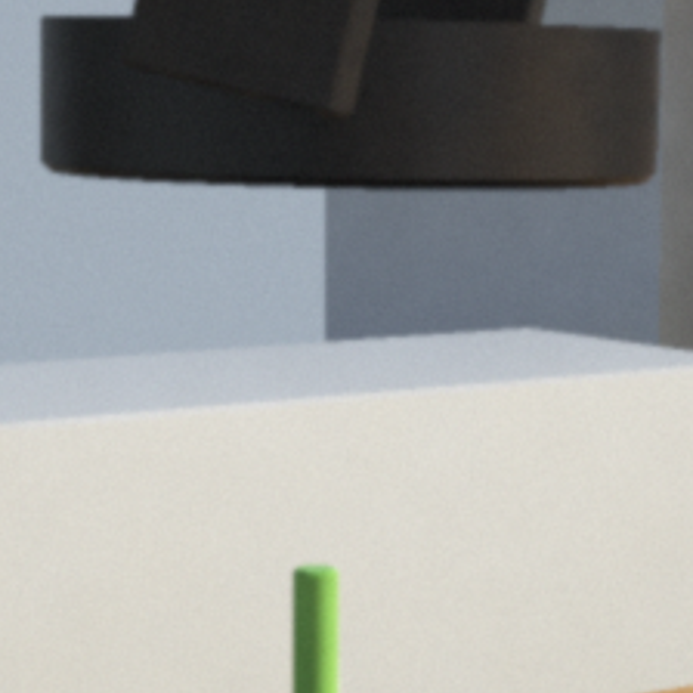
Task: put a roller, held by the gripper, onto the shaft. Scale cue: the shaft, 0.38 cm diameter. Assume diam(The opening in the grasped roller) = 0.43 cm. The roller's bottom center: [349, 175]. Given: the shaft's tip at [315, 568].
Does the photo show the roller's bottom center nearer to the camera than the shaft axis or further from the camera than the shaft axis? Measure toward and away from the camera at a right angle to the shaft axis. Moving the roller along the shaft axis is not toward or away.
nearer

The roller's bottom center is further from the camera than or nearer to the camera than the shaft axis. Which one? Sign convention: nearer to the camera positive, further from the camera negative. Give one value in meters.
0.008

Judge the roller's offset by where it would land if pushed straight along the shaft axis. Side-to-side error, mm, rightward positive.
3 mm

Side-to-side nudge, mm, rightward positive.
-3 mm
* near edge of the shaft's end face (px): [315, 572]
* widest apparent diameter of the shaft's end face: 46 px
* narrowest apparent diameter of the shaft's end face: 9 px
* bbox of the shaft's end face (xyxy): [292, 563, 338, 572]
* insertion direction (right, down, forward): [-0.01, 0.99, 0.11]
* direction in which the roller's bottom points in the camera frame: [-0.02, 0.99, 0.11]

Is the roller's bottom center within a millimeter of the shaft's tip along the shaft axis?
no
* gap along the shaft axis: 0.033 m
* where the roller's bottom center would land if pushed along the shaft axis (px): [347, 588]
